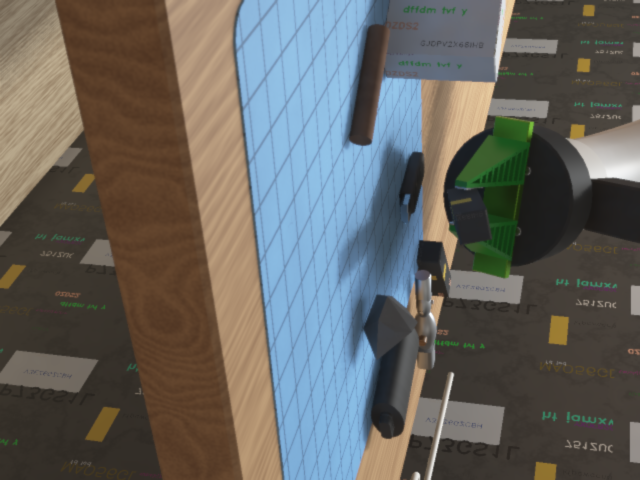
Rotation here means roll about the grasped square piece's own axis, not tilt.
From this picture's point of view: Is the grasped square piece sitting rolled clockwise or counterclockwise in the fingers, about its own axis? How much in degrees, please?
18.9° counterclockwise
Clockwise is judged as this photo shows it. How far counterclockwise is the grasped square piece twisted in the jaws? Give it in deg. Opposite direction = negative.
18.9
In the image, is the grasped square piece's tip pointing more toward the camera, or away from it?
toward
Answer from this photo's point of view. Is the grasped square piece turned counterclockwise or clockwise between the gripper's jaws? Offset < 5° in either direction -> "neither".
counterclockwise
